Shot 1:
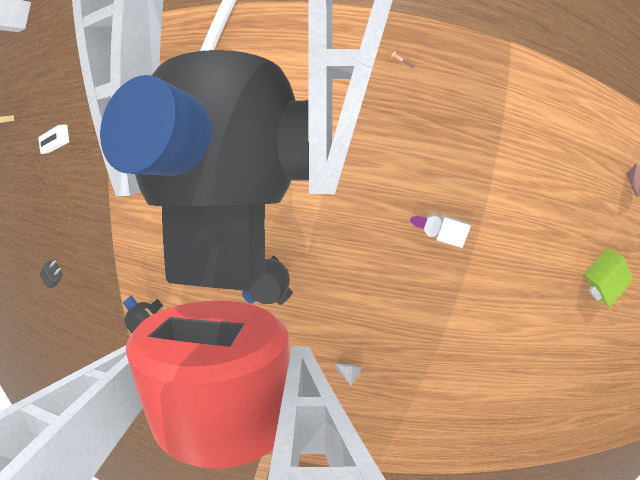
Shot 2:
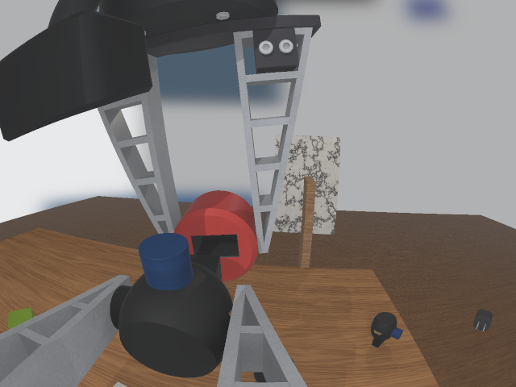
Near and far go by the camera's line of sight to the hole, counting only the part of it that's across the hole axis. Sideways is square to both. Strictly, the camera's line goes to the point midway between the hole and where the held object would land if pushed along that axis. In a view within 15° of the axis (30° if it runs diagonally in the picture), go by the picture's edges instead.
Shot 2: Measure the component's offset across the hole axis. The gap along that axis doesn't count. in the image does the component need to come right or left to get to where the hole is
right

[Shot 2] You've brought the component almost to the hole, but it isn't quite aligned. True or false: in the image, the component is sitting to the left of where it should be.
True

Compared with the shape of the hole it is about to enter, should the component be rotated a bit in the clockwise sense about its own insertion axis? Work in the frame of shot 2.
No

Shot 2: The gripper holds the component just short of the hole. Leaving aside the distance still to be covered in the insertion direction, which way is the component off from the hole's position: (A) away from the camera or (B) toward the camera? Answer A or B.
A

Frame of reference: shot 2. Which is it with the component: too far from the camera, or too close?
Too far from the camera, 3.7 mm.

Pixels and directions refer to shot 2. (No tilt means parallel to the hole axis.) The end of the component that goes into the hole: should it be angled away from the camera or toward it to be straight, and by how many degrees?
Away from the camera, 2°
